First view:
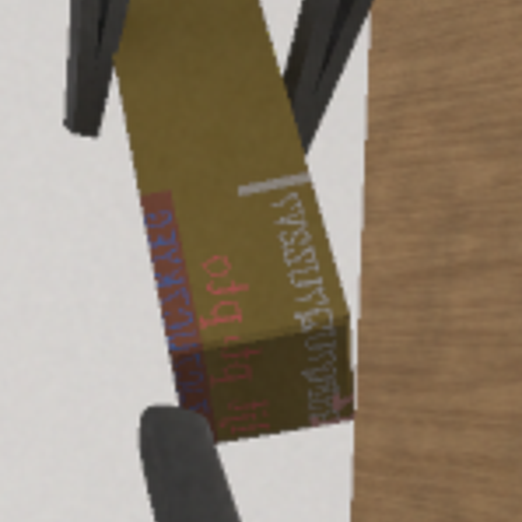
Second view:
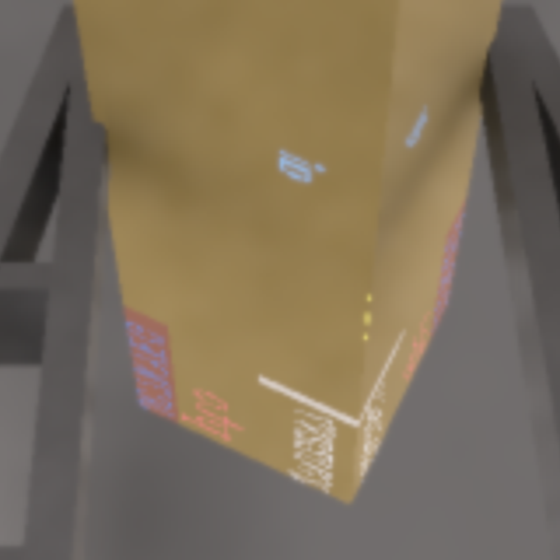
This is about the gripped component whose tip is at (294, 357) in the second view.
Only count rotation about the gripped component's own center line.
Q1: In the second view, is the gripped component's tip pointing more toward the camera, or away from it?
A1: Away

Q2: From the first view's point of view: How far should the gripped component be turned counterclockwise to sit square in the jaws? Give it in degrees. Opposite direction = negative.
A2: -26
